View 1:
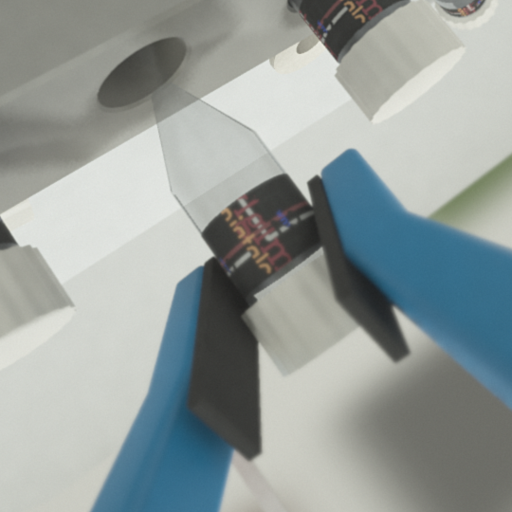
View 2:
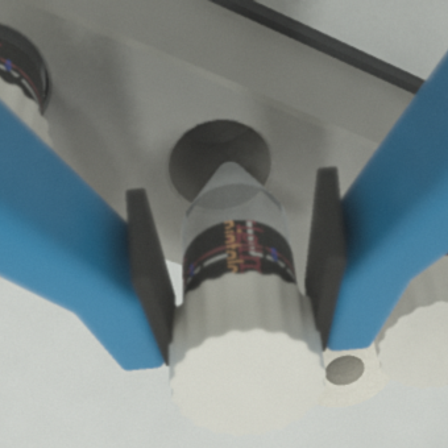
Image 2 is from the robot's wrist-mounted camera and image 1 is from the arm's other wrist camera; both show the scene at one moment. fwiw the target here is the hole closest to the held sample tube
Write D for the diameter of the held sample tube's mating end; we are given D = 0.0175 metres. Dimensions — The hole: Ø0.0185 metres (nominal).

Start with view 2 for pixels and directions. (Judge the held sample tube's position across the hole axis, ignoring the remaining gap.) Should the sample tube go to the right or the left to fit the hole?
It should go to the left.

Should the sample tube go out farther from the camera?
Yes

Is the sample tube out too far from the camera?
No

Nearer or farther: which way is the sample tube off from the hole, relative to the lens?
Nearer
